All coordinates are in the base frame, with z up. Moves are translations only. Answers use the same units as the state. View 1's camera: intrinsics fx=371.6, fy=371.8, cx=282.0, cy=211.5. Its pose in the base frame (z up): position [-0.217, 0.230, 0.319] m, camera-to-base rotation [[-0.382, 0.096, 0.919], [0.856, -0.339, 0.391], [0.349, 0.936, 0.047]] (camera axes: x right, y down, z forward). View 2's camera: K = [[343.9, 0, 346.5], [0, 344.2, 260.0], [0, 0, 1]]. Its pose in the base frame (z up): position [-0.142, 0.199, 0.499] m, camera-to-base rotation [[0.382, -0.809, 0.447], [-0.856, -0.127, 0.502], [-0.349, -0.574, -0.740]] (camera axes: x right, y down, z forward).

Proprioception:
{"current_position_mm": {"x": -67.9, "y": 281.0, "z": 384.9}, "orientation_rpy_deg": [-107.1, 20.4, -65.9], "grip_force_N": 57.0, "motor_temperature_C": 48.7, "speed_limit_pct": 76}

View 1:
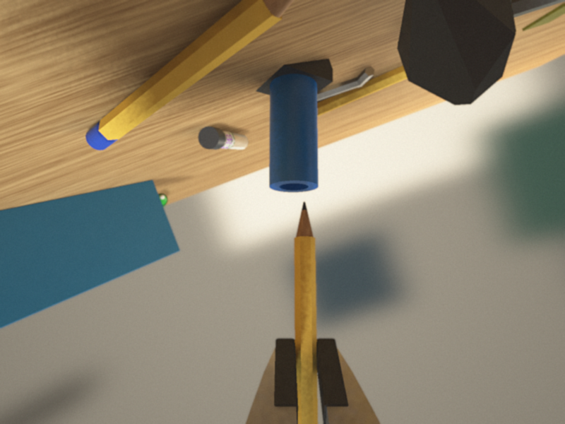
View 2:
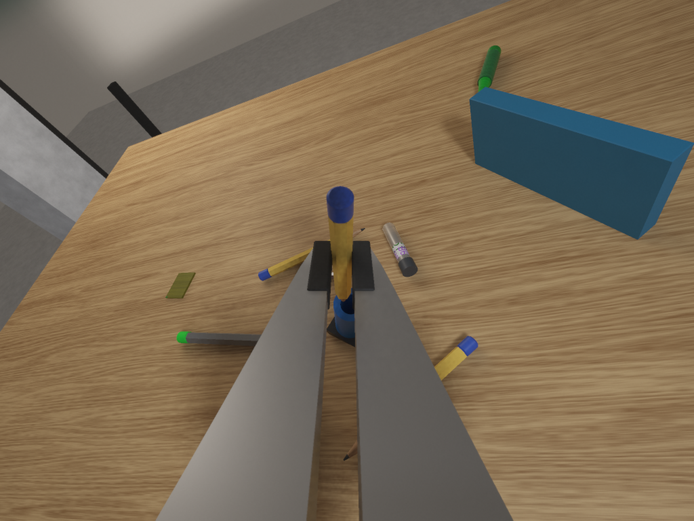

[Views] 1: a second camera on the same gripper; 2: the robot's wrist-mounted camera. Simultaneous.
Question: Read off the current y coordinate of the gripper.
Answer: 281.0
